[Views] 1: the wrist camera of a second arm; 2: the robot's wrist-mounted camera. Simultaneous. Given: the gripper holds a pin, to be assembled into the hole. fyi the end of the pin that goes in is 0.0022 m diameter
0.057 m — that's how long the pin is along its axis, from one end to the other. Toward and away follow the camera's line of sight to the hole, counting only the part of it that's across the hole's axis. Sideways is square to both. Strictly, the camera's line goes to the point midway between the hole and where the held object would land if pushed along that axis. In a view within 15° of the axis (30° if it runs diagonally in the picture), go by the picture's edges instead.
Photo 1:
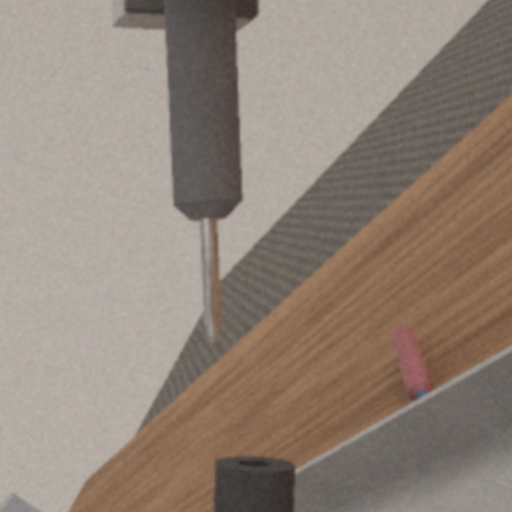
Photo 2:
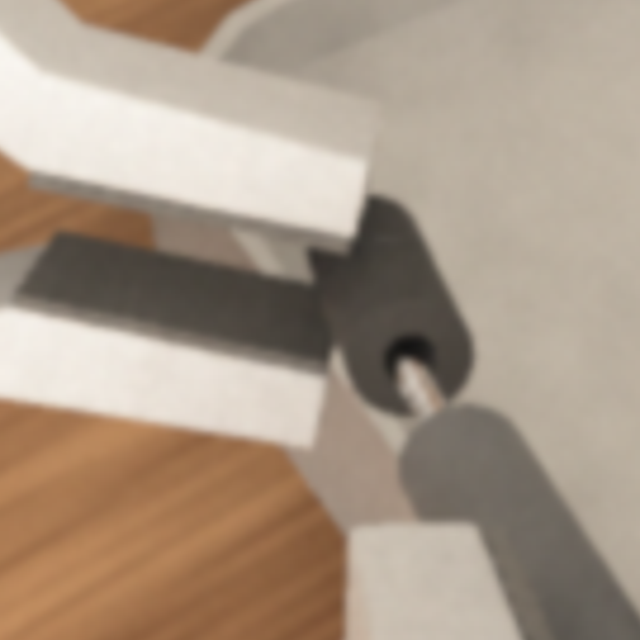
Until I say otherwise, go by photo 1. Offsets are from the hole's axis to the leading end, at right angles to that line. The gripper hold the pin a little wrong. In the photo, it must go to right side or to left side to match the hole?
Right side
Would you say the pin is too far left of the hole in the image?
Yes
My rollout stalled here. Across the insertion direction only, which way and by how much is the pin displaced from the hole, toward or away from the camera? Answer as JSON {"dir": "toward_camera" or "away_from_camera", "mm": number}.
{"dir": "toward_camera", "mm": 6}
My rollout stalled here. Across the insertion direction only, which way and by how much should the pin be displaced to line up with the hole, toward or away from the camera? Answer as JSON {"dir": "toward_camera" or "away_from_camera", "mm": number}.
{"dir": "away_from_camera", "mm": 6}
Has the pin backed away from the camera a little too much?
No
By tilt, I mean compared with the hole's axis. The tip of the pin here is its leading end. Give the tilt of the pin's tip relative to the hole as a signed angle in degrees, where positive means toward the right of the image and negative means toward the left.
+3.8°
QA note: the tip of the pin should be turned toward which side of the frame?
Left
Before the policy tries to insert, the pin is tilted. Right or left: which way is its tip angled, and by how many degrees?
Right, 3.8 degrees
